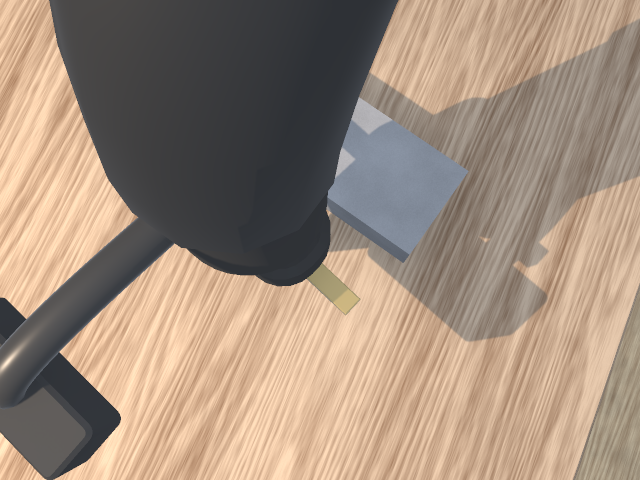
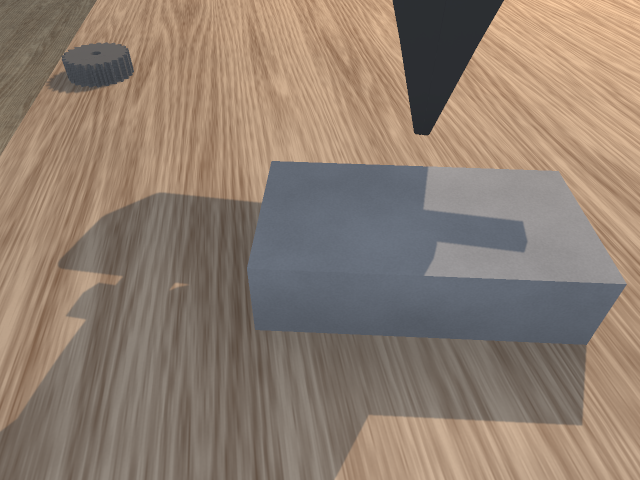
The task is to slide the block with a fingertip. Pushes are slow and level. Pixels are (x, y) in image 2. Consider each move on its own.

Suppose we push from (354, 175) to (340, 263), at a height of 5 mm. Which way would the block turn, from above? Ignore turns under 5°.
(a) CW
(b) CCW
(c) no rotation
b

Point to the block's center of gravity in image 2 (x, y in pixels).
(416, 245)

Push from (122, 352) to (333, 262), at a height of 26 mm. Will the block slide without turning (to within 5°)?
No

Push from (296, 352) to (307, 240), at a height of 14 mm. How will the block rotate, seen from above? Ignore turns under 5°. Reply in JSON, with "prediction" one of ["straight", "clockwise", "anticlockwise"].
{"prediction": "clockwise"}

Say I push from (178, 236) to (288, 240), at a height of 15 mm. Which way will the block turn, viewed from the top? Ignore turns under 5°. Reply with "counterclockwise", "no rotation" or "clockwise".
no rotation

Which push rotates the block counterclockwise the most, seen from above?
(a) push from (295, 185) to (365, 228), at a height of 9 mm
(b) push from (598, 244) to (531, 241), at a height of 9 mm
(a)
